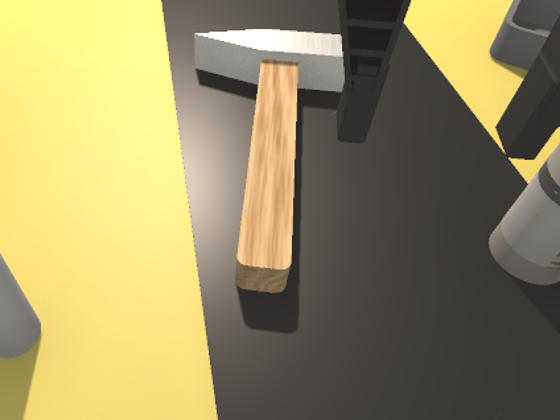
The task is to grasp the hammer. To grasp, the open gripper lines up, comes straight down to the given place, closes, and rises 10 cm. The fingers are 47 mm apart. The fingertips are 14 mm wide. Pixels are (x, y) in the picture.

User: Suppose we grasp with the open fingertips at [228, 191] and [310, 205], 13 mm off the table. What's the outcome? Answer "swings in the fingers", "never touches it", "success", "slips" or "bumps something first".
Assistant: swings in the fingers
